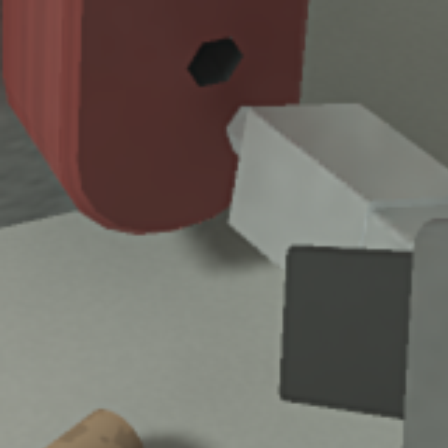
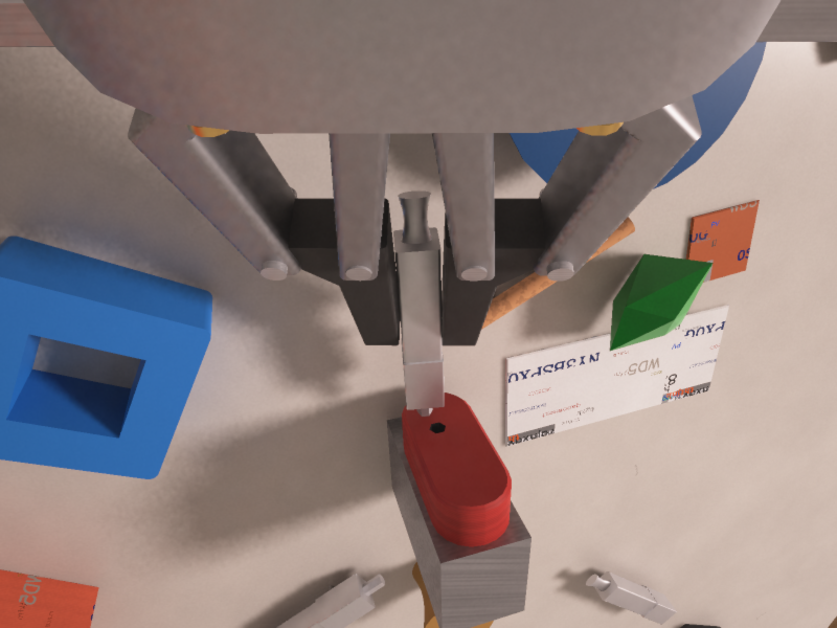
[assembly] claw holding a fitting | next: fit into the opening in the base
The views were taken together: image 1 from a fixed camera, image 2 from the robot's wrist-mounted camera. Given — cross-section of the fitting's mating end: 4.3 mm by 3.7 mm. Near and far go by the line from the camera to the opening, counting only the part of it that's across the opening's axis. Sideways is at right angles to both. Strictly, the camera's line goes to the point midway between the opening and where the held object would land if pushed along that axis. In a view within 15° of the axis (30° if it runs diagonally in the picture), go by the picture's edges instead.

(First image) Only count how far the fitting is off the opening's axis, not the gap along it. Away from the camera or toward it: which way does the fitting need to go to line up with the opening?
toward
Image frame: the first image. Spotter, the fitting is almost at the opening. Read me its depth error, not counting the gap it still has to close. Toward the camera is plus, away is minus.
-5.3 mm
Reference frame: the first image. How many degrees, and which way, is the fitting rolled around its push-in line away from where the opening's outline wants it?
12.4° clockwise.
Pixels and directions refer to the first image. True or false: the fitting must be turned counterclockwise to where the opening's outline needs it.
True
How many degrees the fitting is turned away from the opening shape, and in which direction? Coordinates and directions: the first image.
12.4° clockwise
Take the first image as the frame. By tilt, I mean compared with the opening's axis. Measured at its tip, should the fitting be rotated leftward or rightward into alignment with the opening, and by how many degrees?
Rightward, 9.2°
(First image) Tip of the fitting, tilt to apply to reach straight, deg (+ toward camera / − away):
7.8°
